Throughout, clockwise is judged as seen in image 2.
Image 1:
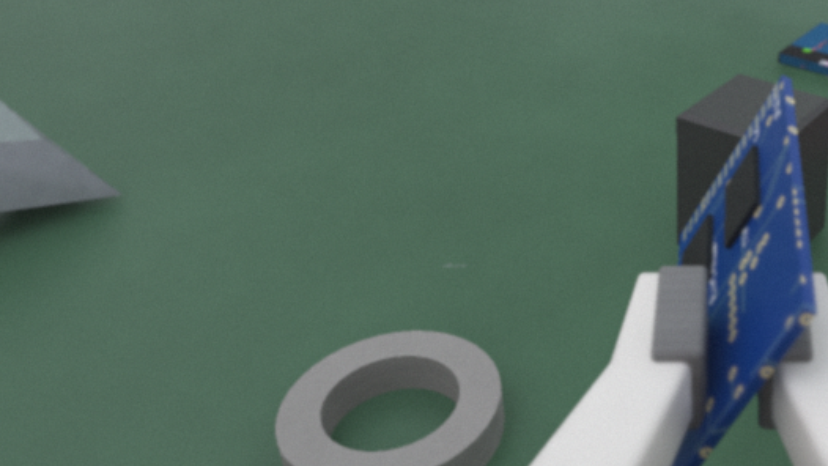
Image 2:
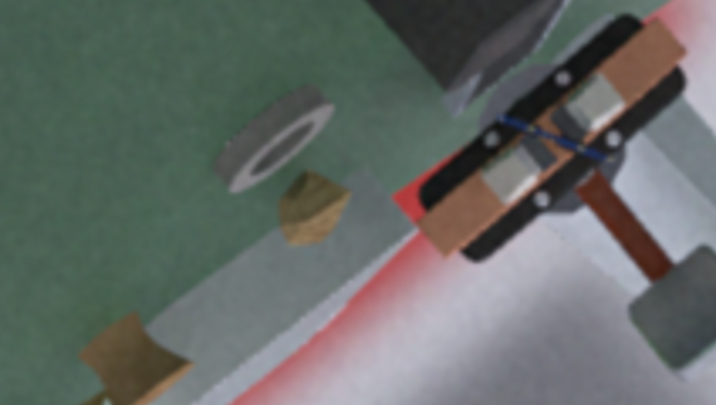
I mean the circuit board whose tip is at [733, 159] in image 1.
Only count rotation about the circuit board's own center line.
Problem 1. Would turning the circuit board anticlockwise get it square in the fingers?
No
